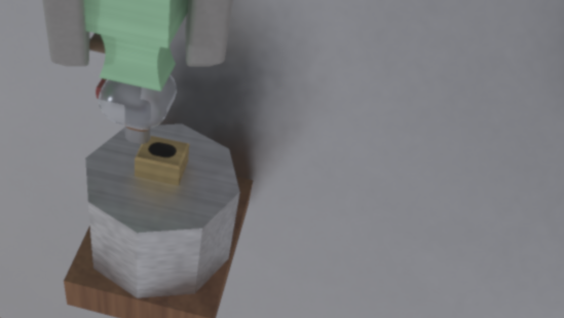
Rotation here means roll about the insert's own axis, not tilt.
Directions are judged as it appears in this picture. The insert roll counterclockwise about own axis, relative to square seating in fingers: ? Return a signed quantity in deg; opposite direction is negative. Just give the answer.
-20
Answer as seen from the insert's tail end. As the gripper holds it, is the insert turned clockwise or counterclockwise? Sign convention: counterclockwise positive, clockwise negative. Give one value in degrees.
-20
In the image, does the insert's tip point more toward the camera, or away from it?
Away
